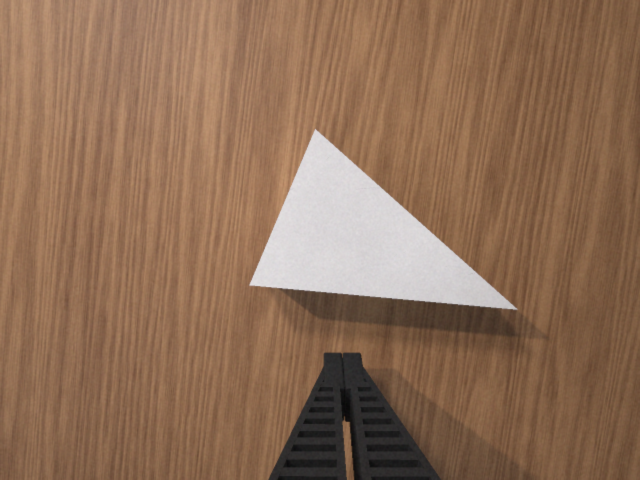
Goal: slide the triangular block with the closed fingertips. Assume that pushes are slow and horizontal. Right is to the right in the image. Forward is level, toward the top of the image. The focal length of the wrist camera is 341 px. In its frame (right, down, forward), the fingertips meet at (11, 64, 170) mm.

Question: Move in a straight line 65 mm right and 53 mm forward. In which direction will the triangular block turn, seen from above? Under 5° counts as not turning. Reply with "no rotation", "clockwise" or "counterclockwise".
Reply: counterclockwise
